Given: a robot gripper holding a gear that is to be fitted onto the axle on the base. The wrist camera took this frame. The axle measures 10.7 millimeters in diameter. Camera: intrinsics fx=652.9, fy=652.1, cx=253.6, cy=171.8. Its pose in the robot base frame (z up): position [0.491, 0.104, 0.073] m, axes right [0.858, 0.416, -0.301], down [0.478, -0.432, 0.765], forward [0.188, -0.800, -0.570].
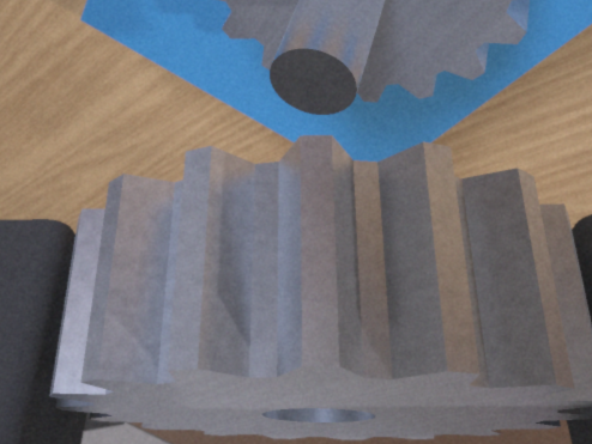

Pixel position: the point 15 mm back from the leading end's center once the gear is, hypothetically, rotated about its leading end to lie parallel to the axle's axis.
(276,383)

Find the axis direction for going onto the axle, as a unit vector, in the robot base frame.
[0.00, 0.00, -1.00]

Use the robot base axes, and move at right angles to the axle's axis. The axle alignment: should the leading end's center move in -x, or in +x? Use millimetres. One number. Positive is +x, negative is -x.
-8

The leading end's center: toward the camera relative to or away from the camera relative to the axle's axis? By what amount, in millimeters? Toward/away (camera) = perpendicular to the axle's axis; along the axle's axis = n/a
Away, 5 mm

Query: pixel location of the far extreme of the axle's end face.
(304,112)

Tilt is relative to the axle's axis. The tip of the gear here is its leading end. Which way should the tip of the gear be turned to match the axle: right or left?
Right

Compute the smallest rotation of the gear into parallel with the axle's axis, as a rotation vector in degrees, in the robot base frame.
[-2, -19, 0]

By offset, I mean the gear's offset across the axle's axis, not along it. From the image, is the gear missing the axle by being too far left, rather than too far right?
No

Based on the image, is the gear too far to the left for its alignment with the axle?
No

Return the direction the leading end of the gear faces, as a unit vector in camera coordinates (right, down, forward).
[0.03, -0.89, 0.45]

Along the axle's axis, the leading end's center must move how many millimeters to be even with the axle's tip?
19 mm

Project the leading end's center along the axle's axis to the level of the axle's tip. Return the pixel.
(352,126)

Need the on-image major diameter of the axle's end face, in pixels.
90 px

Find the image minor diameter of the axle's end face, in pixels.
63 px

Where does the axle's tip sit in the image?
(312,83)

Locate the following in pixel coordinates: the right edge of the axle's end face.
(355,96)

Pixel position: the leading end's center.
(315,252)

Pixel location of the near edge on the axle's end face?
(321,51)

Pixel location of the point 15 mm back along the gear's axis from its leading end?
(318,397)

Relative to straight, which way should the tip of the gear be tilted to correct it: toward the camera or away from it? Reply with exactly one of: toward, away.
away

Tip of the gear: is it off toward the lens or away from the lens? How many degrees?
Toward the lens, 8.0°

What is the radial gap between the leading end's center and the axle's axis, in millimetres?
8 mm
